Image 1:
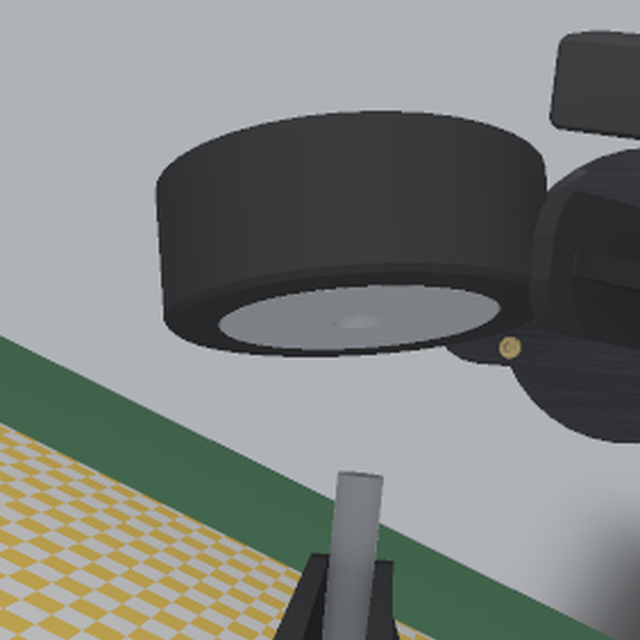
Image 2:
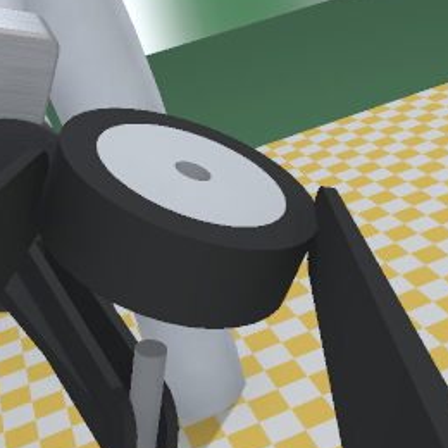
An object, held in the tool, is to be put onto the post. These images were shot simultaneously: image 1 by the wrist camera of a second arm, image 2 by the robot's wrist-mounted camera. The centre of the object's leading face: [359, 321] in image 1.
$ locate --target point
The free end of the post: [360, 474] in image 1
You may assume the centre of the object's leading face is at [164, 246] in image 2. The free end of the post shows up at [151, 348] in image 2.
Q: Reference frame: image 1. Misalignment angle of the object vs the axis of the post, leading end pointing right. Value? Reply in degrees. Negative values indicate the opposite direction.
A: 9

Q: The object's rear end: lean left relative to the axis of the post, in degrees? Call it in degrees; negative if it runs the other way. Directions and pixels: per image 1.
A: 9

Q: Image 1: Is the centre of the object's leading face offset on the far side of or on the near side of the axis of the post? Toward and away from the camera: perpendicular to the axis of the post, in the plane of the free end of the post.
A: Near side

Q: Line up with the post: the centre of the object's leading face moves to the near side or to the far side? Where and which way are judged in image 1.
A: Far side
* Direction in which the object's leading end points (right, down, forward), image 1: [0.06, 1.00, 0.02]
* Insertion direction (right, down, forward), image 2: [-0.13, 0.93, 0.34]
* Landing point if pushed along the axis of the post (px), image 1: [344, 475]
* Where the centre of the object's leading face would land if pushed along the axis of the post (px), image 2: [154, 336]
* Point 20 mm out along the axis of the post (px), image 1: [375, 331]
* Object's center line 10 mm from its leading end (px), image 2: [180, 203]
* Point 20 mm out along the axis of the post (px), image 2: [161, 260]
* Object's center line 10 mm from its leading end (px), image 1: [354, 247]

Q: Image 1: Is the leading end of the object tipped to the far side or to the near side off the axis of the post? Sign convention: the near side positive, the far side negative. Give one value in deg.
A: 10

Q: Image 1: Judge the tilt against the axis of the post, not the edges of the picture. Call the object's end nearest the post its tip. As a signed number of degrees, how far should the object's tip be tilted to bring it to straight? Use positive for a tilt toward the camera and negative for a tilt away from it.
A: -10°
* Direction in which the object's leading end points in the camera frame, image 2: [-0.34, 0.86, 0.39]
